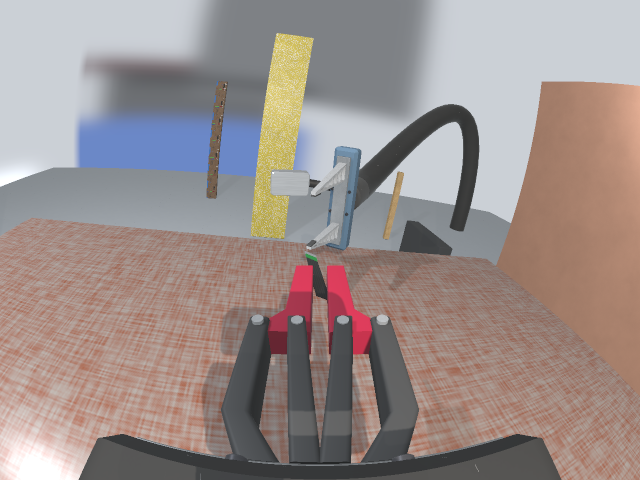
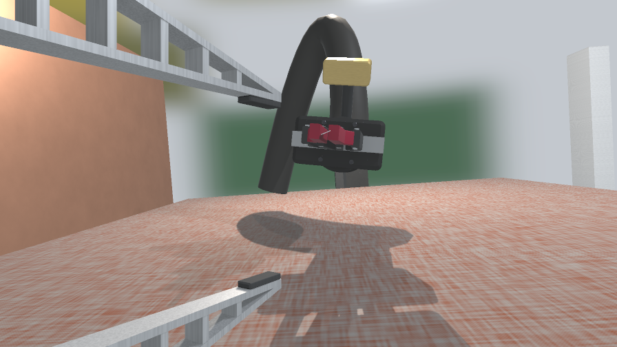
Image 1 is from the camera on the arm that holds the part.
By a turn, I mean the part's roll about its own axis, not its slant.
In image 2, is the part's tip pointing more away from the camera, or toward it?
Toward
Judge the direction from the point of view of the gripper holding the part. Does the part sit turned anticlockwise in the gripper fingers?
No
